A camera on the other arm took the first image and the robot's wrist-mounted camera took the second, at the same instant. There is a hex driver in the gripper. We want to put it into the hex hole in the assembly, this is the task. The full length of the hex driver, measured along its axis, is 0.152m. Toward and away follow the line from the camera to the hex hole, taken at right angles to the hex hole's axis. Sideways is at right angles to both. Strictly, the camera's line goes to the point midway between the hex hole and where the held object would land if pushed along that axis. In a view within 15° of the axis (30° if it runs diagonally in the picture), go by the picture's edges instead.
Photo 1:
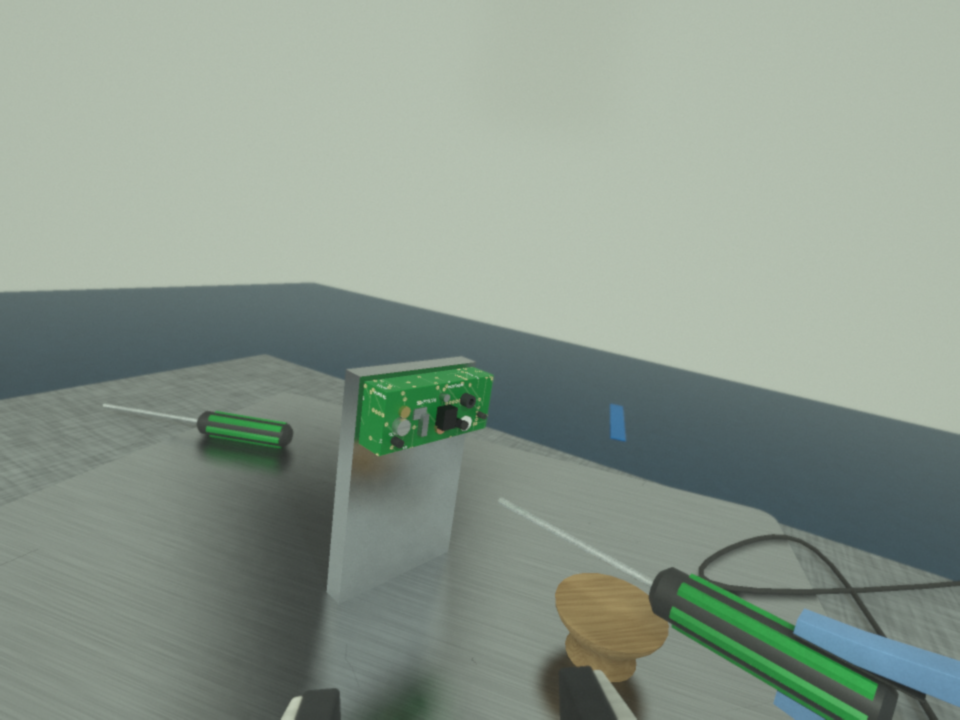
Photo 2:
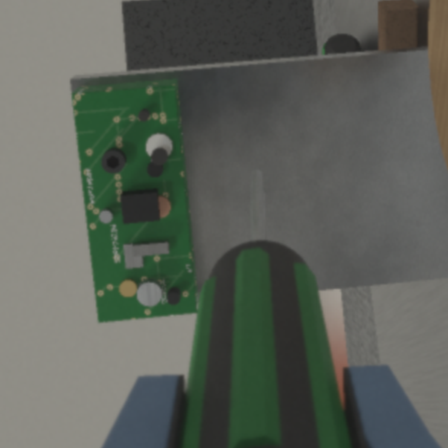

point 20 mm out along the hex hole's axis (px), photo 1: (501, 415)

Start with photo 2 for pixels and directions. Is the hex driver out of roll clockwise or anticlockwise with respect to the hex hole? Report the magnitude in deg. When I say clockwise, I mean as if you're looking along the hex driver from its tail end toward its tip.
Can't tell exactly from this view: somewhere between 17 deg clockwise and 16 deg anticlockwise. I'd look again from closer, or from another side.

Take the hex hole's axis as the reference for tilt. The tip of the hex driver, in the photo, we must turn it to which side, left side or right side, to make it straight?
left

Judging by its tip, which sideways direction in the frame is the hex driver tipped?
Right
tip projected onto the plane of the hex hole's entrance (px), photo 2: (252, 153)
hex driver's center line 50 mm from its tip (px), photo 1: (588, 549)
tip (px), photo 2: (256, 174)
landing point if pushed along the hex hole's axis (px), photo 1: (458, 476)
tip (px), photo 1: (499, 500)
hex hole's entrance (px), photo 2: (112, 162)
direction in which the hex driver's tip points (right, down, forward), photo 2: [-0.04, -0.20, 0.98]

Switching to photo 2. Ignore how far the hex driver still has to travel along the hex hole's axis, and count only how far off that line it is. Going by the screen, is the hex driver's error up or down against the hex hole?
The error is up on the screen.

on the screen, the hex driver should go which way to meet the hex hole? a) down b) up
a
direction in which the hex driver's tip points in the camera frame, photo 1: [-0.71, -0.23, 0.66]
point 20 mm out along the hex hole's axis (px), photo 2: (104, 177)
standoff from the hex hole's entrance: 28.0 mm
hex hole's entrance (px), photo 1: (471, 402)
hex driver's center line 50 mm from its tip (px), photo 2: (258, 232)

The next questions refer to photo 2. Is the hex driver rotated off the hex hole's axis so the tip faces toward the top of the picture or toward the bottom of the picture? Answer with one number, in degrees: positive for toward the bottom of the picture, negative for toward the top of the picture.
-1
